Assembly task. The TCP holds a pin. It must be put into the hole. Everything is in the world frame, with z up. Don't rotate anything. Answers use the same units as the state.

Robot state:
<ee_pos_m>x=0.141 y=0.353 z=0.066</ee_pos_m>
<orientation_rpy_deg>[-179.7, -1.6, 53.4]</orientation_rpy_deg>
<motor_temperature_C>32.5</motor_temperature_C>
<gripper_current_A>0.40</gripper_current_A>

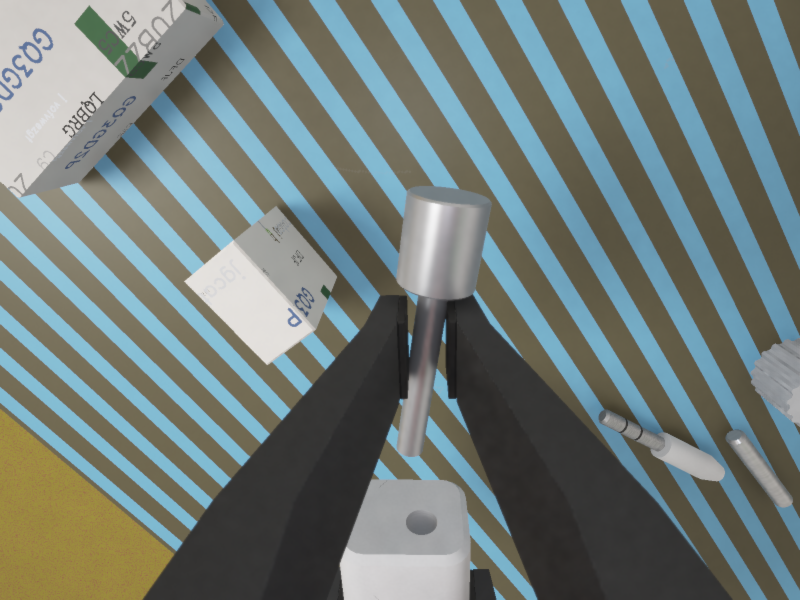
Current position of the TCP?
x=0.141 y=0.353 z=0.066
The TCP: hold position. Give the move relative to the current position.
x=0.000 y=0.000 z=0.000
